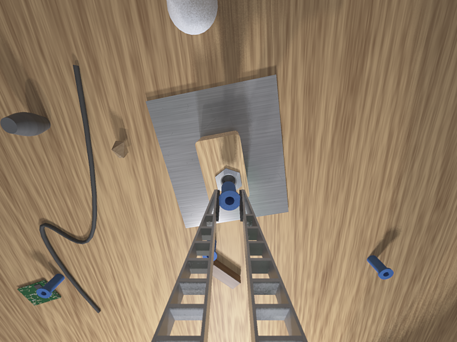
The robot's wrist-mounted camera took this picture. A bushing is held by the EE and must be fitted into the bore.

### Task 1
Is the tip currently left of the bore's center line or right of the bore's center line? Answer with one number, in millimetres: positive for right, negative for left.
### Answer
0
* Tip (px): x=228, y=187
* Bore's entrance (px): x=228, y=181
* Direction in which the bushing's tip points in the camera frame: [-0.04, -0.33, 0.94]
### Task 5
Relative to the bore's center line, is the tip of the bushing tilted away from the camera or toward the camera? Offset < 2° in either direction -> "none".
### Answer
none
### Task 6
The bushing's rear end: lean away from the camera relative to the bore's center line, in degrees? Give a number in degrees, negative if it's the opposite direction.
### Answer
0
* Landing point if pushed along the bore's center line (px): x=228, y=183
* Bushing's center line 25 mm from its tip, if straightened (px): x=228, y=200
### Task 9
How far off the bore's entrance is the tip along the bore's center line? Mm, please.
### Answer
Unclear at this size: about 8 to 27 mm. A closer look would help.
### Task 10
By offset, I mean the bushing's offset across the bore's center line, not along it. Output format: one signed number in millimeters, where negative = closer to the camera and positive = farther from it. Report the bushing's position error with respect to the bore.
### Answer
2
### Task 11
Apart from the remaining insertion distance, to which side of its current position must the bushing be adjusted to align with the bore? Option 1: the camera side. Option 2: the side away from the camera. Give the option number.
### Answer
1
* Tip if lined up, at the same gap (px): x=228, y=185
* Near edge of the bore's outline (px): x=228, y=175
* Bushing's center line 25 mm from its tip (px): x=229, y=200
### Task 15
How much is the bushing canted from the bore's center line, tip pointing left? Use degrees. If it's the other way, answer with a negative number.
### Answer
+2
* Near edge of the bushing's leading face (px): x=228, y=181
